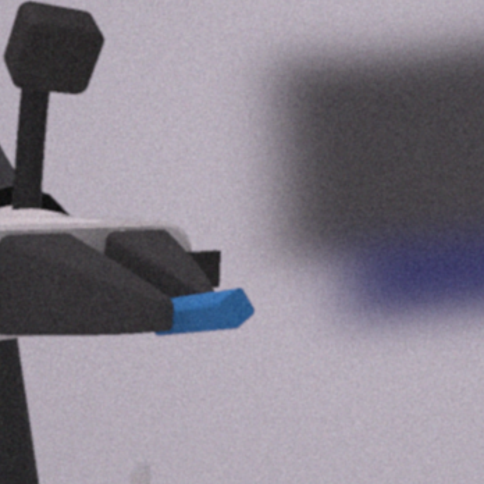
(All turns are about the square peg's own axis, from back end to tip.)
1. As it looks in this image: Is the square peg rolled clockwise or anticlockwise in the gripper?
anticlockwise
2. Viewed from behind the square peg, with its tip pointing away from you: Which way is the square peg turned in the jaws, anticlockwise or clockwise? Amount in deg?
30 degrees clockwise
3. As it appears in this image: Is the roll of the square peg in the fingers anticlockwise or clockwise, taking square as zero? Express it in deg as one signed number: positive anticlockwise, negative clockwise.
30
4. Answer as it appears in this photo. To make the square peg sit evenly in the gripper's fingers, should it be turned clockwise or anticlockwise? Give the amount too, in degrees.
30 degrees clockwise
